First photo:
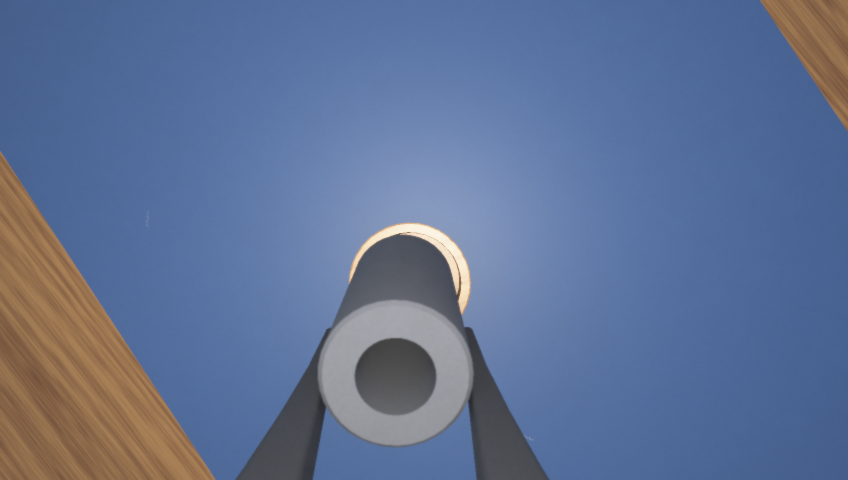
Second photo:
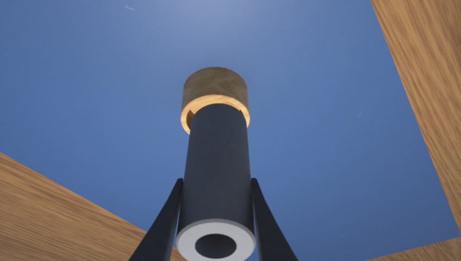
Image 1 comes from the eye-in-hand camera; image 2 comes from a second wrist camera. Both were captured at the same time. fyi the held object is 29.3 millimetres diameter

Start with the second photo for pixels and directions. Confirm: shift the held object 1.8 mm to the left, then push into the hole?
Not yet. Tilt the held object's rear end 10.4° further from the camera, pivoting on its tip. Then make that move, and push it straight in.
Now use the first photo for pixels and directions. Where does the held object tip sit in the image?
[403, 283]
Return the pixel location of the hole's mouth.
[409, 283]
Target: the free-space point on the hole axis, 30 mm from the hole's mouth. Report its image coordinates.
[406, 290]
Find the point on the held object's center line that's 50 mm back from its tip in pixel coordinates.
[398, 337]
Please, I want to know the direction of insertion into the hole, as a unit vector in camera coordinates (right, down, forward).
[0.01, 0.00, 1.00]
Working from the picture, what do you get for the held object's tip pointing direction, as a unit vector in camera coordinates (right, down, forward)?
[-0.01, -0.18, 0.98]
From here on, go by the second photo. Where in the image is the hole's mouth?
[215, 120]
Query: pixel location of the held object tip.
[218, 126]
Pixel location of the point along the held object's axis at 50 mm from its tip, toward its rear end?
[217, 198]
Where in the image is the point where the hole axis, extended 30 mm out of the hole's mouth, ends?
[215, 166]
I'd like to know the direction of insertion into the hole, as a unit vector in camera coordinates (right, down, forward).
[-0.03, -0.74, 0.67]
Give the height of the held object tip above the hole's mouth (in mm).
3.8 mm
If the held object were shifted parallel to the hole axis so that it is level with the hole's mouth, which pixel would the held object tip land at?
[218, 121]
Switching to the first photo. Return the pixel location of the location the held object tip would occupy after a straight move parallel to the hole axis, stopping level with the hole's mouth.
[403, 282]
